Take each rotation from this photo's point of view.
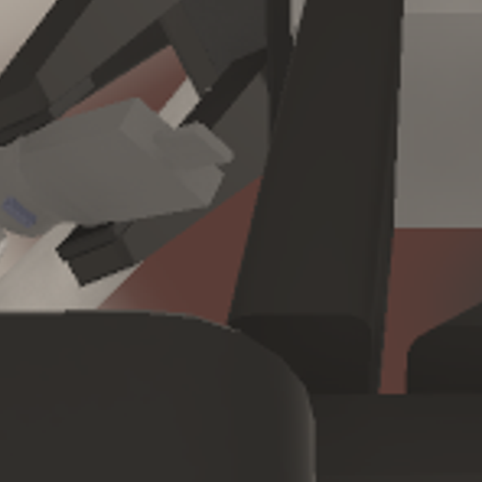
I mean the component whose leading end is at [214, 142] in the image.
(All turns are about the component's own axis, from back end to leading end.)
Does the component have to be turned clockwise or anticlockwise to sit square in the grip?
Clockwise
